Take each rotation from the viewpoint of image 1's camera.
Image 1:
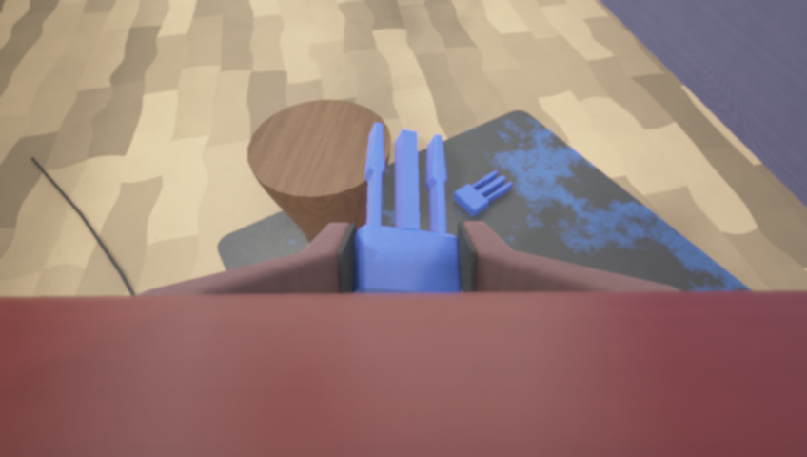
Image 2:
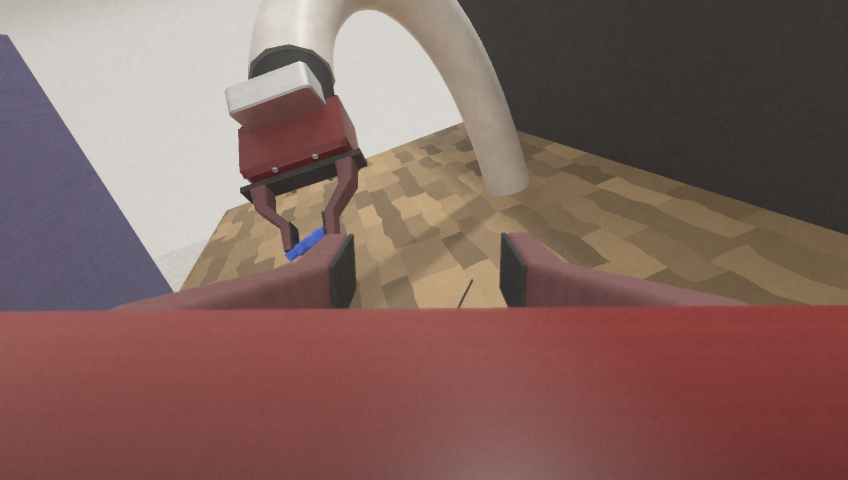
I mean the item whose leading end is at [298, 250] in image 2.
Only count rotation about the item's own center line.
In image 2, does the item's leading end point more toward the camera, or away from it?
Toward
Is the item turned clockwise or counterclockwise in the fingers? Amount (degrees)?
Clockwise, 19°
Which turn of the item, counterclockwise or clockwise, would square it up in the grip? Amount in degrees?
Counterclockwise, 19°
